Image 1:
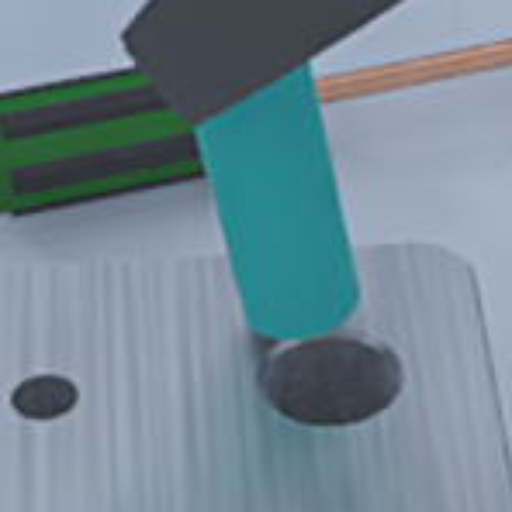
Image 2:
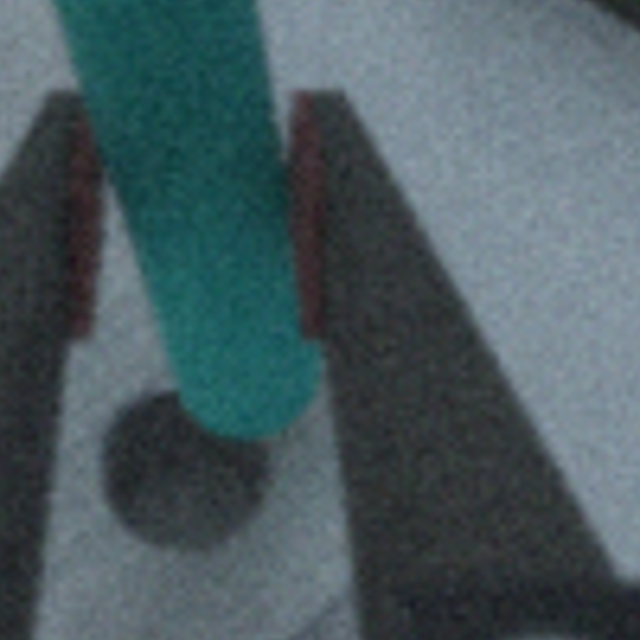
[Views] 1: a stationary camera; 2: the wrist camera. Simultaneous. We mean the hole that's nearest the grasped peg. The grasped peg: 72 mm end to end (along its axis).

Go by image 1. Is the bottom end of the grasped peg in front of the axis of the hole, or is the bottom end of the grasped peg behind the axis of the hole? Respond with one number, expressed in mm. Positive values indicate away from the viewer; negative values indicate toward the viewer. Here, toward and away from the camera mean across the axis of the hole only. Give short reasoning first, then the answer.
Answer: Image 1: bottom at (301,300), hole at (330,376)
Image 2: bottom at (247,368), hole at (187,464)
Let g be the gap along the axis, d the offset away from image 1's camera, and s the offset to the right in image 1
s ≈ -2.8 mm
In image 1 it looks 8.4 mm out along the axis: 0.74 g + 0.68 d = 8.4
In image 2 it looks 6.2 mm across the axis (right is positive): 0.86 d + 0.5 s = 6.2
Solving: g = 3.2 mm, d = 8.8 mm
=> 8.8

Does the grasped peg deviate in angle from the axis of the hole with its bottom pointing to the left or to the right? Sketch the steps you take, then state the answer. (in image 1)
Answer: Bottom at (301,300)
20 mm back along its center line: (267,157)
If it were straight, that would be at (294,154)
The difference has a component of 28.0 px to the left
At about 9.8 px/mm, that's 28.0 / 9.8 = 2.9 mm
Its back end leans asin(2.9 / 20) = 8° that way, so its bottom points to the right
=> Right
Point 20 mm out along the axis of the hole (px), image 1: (325,232)
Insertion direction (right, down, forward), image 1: [-0.06, 0.74, 0.68]
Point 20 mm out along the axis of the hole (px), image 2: (180,404)
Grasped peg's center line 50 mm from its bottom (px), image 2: (177,85)
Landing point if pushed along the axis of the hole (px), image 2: (248,379)
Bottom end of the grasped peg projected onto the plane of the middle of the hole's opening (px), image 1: (301,323)

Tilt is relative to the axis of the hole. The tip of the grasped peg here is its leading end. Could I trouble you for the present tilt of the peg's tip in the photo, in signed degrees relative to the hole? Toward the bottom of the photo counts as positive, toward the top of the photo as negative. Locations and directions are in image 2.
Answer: +6°

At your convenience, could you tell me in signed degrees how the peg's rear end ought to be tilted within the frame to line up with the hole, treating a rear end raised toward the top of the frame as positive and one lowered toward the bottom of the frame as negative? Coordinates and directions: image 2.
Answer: -6°
